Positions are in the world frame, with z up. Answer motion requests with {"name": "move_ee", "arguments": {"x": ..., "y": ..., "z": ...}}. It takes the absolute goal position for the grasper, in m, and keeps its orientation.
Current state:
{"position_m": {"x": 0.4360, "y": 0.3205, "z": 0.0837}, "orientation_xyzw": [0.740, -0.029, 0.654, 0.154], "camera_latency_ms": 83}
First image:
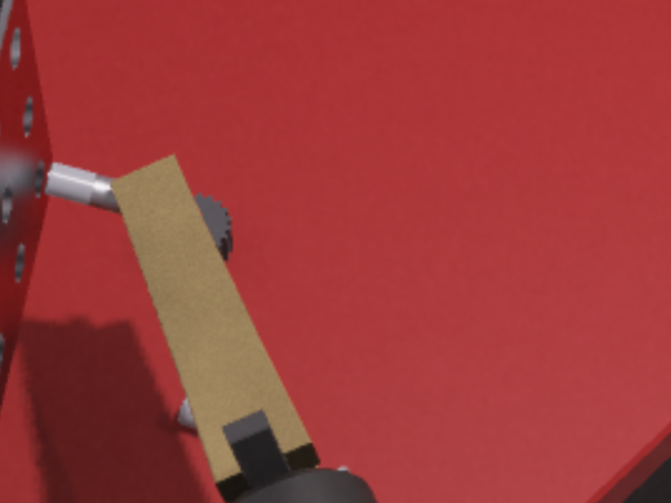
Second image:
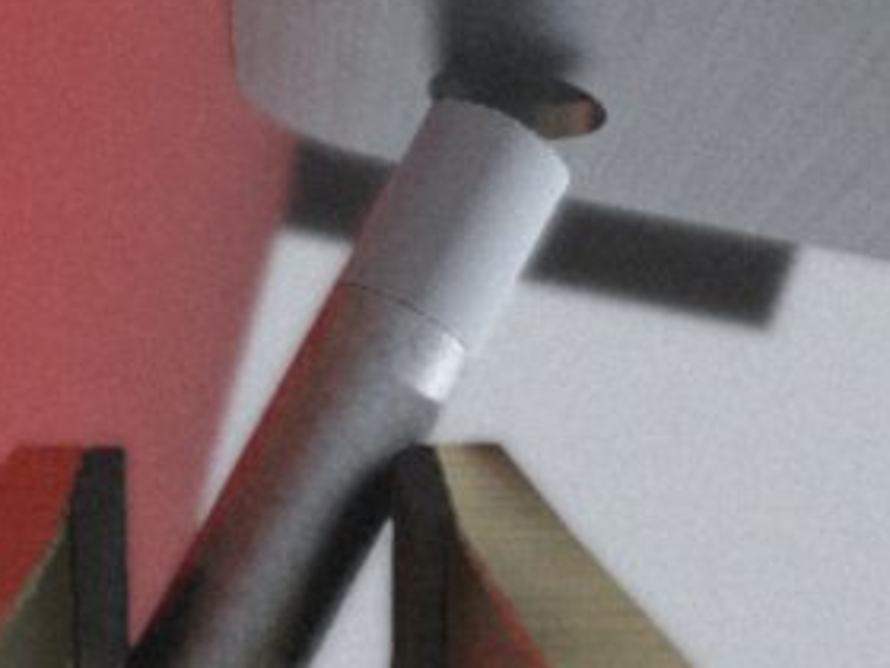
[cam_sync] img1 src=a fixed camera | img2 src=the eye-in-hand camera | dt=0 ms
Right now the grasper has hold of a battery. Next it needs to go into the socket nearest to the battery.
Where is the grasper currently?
{"x": 0.4360, "y": 0.3205, "z": 0.0837}
